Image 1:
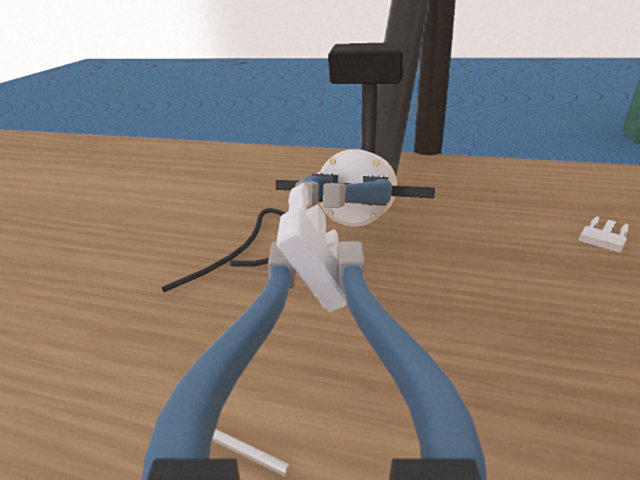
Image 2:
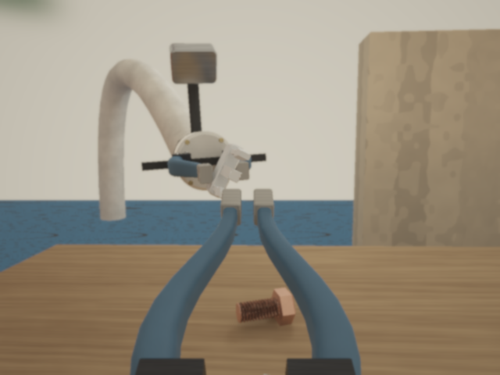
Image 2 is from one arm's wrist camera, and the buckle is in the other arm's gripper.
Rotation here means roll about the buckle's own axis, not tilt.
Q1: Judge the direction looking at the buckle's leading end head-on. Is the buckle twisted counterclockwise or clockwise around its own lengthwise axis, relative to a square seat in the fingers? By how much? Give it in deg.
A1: 30° clockwise
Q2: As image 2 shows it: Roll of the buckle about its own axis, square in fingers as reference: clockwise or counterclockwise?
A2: clockwise
